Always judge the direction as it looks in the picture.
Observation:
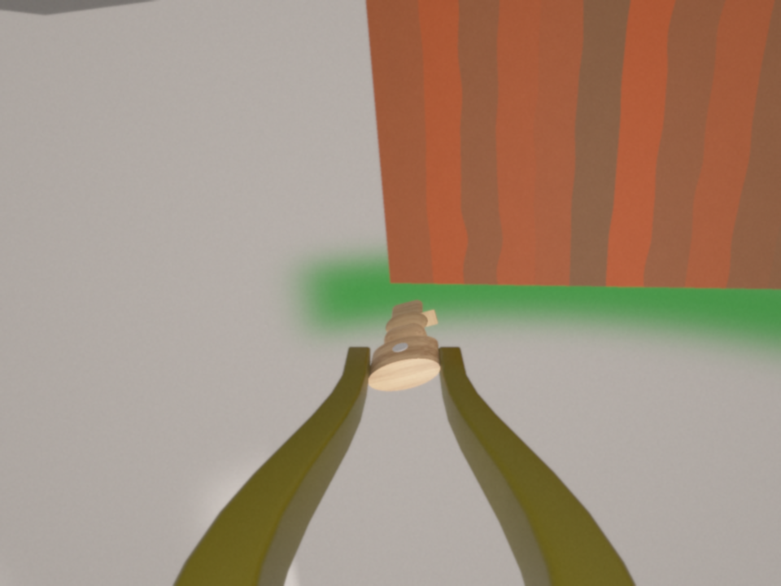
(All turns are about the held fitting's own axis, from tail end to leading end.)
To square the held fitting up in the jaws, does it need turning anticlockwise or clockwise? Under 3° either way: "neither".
Clockwise

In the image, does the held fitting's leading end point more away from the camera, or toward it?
Away
